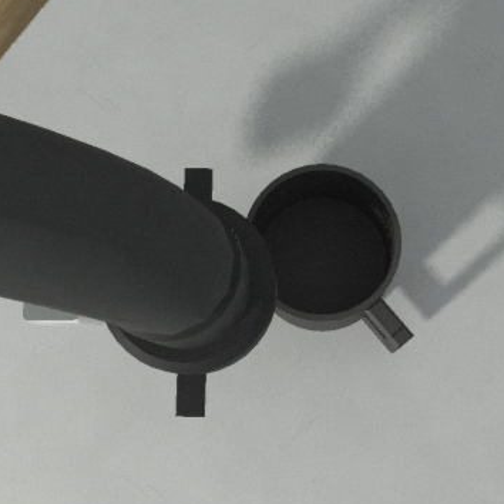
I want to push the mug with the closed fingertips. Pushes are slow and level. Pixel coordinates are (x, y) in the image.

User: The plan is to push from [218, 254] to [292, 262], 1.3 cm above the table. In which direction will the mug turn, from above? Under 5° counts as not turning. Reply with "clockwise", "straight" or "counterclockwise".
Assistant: straight

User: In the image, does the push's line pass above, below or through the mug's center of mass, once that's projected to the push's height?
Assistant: Through it

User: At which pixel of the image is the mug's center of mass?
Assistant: [328, 261]
